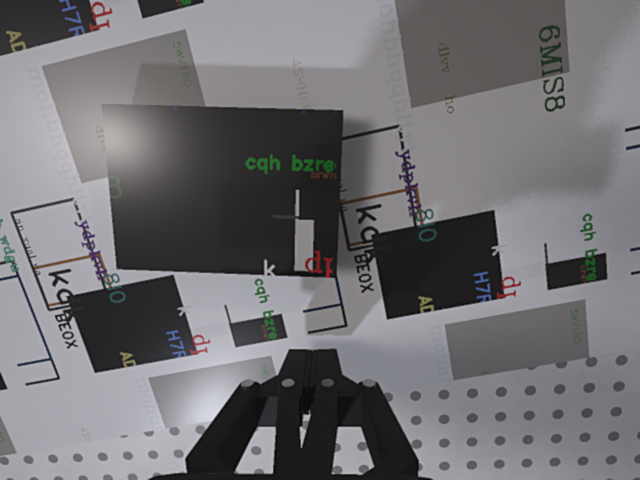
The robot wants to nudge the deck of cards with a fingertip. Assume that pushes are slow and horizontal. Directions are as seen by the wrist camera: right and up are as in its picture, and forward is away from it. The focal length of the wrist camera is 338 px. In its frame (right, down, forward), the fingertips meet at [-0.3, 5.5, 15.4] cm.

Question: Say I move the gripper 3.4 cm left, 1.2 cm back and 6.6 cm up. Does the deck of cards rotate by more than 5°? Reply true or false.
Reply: false

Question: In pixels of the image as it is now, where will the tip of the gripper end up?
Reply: [231, 215]

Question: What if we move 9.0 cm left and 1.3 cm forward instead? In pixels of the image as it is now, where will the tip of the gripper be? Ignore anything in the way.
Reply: [132, 351]
